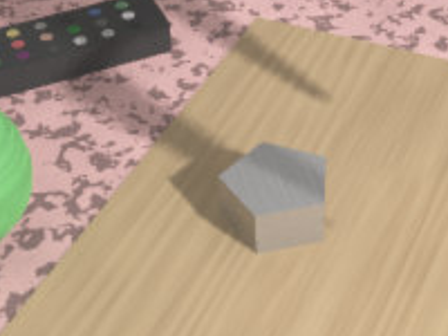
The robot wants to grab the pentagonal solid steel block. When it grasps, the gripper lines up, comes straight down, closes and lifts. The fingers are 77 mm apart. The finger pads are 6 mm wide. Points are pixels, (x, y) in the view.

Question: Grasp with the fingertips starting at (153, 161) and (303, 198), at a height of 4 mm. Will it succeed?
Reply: No
